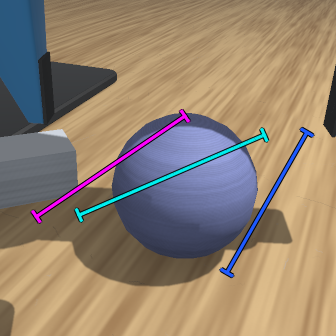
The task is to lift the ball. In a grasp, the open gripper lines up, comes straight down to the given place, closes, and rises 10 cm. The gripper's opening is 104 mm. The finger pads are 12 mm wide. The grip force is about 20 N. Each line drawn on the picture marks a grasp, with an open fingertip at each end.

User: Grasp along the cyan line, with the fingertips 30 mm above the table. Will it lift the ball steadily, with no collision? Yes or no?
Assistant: Yes
